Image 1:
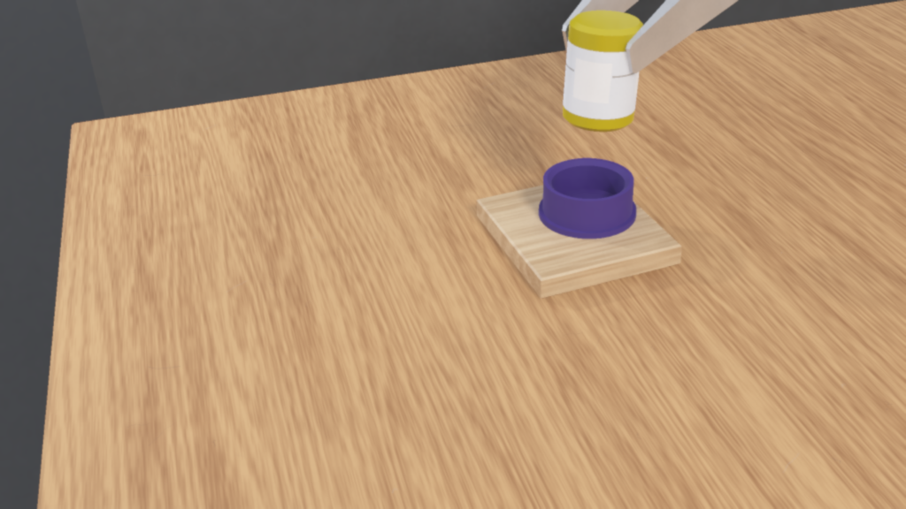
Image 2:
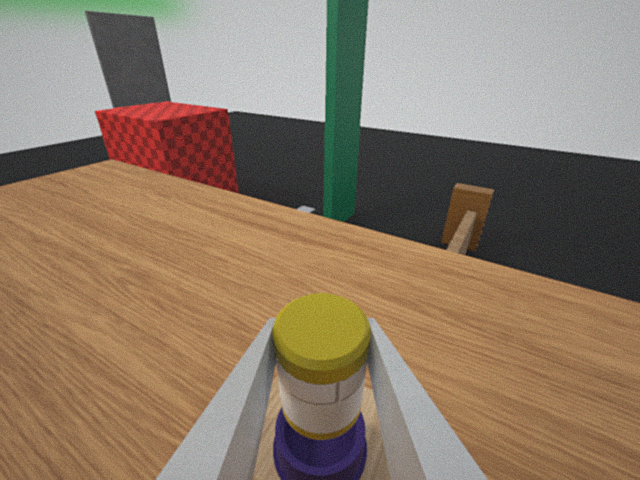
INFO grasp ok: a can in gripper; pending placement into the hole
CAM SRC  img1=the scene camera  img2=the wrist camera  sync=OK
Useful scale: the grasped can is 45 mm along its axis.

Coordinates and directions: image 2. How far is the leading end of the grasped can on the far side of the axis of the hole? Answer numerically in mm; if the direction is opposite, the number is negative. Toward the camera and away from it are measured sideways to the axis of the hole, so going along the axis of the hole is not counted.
-6
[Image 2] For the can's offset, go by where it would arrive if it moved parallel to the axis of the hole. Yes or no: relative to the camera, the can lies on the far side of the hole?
No
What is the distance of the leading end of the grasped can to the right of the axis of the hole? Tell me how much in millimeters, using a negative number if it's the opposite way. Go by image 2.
0
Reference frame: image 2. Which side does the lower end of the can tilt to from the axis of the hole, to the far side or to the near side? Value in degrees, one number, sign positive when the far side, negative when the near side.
4
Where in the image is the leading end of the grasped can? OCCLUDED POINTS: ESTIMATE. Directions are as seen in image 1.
(597, 119)
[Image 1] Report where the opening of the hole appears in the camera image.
(588, 178)
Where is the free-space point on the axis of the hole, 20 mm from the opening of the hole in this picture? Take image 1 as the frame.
(589, 138)
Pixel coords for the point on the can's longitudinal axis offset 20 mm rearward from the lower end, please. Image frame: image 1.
(601, 76)
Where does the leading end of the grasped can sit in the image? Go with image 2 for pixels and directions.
(321, 400)
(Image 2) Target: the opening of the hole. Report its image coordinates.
(320, 425)
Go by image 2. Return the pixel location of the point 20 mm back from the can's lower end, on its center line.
(321, 370)
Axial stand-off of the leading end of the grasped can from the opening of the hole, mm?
27 mm
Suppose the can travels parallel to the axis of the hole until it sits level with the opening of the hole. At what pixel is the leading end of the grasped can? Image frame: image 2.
(321, 438)
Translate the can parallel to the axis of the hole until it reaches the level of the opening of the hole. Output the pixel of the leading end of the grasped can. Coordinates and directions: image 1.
(595, 173)
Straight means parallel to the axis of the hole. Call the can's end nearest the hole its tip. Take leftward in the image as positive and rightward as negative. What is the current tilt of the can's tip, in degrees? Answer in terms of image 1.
3°
